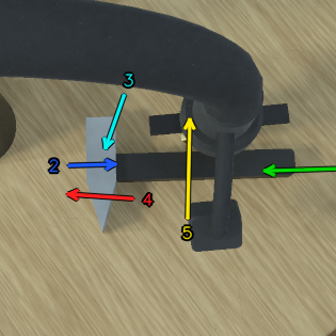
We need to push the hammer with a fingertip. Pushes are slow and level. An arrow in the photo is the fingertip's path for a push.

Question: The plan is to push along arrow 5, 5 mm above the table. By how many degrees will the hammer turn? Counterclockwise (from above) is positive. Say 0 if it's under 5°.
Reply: 44
